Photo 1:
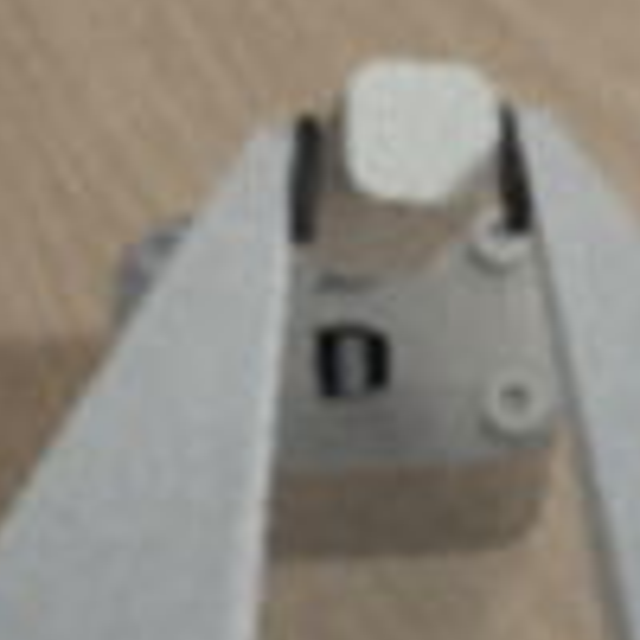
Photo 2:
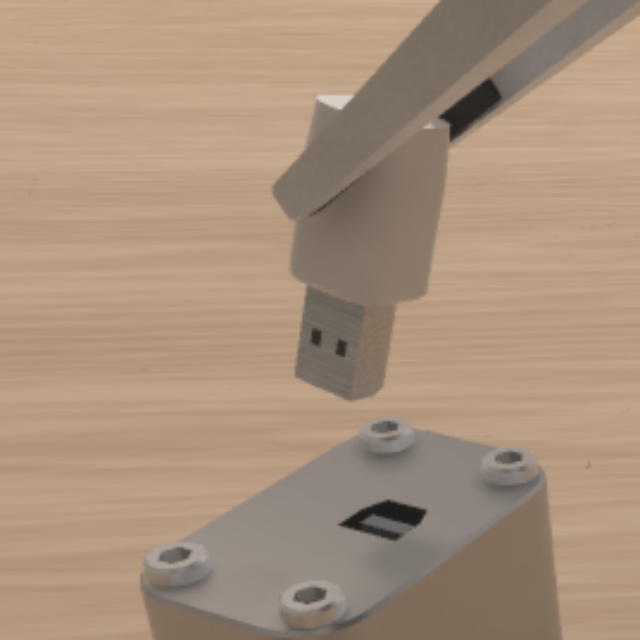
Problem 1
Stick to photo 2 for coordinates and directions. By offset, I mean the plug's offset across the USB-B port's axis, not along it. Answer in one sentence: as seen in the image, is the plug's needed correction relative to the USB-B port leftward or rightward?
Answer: Its needed correction is rightward.

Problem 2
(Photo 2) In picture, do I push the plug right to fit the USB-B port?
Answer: Yes

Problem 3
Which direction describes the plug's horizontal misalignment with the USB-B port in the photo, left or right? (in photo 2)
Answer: Left

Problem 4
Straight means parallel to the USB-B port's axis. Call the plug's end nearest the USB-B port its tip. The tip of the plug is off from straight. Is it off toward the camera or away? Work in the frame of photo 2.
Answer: toward

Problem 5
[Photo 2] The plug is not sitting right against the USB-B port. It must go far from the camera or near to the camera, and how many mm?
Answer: Near to the camera, by 3.4 mm.

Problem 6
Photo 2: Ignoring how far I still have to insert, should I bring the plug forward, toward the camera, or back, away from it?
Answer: I should bring it forward.

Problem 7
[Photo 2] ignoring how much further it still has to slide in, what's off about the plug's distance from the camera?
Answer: it's too far

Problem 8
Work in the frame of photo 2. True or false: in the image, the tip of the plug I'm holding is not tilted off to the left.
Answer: False
